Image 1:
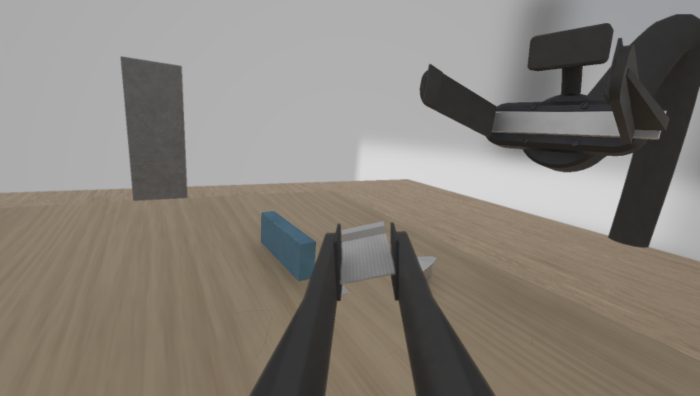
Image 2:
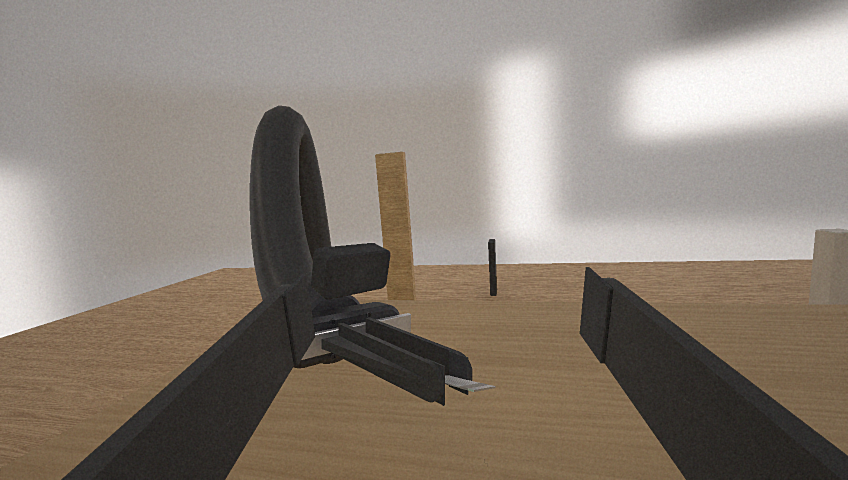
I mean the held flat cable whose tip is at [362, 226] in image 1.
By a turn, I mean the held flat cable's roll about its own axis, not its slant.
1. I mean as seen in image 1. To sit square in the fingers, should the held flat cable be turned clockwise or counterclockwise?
clockwise
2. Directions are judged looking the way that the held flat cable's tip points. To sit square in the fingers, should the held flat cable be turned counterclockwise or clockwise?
clockwise
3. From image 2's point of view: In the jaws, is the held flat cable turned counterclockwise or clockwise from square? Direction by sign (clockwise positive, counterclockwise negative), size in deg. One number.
10.9
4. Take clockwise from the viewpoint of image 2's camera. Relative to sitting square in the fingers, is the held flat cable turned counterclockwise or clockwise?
clockwise
